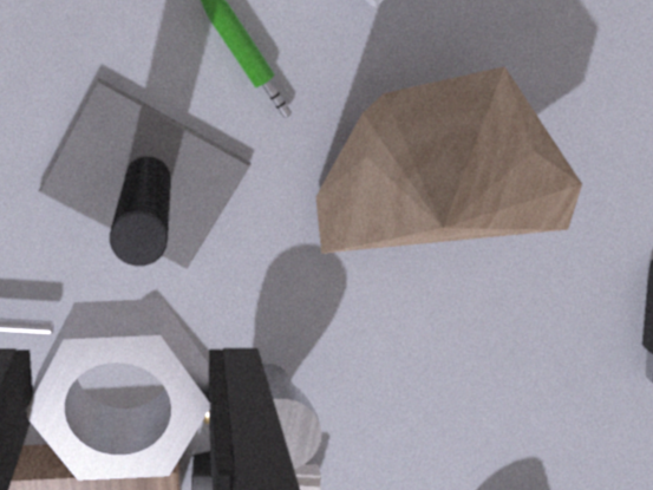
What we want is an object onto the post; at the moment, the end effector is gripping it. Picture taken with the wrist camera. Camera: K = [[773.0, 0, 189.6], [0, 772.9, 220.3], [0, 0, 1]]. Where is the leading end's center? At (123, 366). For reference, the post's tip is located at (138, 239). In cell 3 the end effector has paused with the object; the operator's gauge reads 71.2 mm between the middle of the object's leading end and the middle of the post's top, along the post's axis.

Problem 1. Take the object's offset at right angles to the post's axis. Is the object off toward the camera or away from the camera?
toward the camera
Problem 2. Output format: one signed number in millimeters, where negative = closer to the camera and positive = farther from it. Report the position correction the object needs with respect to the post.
3
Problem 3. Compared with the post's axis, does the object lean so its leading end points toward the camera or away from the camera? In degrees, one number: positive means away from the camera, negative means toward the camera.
0
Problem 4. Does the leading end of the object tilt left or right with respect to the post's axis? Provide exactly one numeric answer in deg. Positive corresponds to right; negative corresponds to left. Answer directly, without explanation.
0
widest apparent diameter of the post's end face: 55 px
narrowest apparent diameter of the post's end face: 51 px
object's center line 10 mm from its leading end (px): (119, 397)
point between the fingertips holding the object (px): (120, 379)
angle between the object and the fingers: 0 degrees
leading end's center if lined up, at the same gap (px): (115, 381)
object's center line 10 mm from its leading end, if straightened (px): (119, 397)
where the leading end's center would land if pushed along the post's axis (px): (143, 229)
